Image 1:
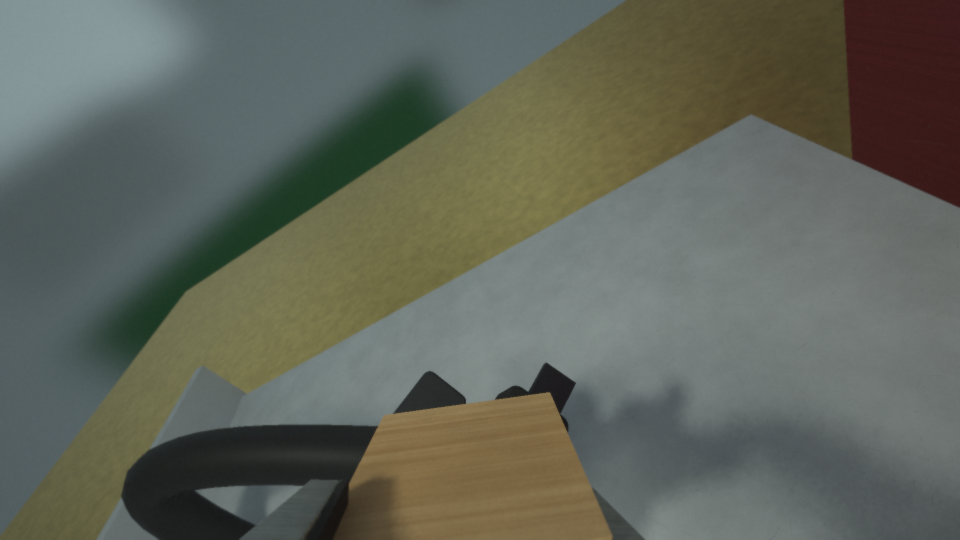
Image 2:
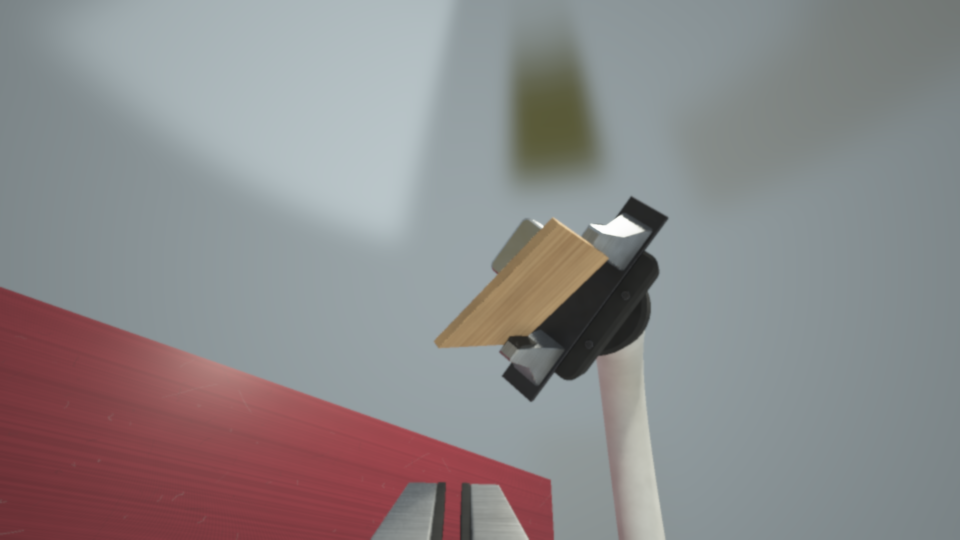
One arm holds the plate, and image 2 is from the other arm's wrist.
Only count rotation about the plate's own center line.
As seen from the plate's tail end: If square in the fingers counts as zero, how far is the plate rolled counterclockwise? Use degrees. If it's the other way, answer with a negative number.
+11
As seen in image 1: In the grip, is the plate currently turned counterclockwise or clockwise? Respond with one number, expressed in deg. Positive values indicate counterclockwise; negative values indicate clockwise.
+11
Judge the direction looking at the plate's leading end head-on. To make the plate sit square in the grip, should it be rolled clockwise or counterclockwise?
Counterclockwise
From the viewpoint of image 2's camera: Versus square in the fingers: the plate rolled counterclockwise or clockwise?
Clockwise
